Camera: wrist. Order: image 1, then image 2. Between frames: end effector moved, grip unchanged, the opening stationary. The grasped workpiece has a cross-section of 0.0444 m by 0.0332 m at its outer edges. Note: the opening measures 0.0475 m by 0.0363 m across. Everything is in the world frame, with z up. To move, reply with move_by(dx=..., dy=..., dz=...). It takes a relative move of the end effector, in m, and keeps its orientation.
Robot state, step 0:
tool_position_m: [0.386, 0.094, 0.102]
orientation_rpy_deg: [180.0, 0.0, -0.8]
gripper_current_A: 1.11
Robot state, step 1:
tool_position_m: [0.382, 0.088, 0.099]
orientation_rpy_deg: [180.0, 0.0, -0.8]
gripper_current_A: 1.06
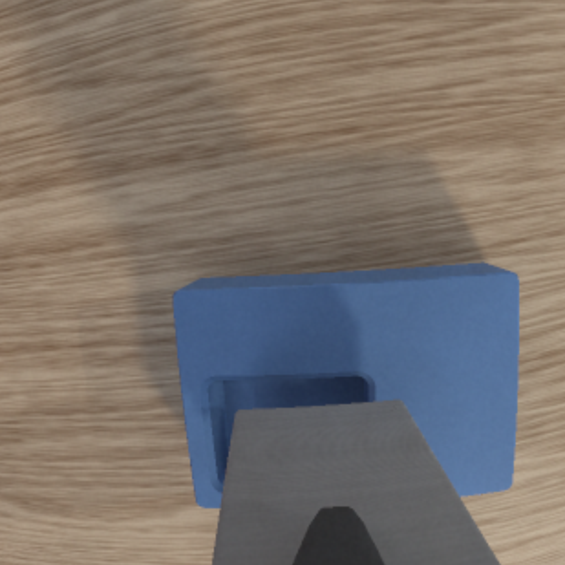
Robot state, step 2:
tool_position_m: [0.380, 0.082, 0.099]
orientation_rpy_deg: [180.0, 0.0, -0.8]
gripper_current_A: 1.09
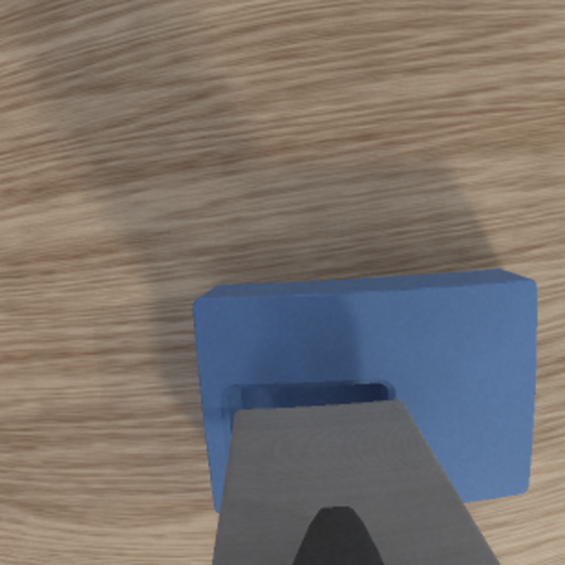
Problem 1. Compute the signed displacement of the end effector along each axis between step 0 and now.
[-0.006, -0.012, -0.003]
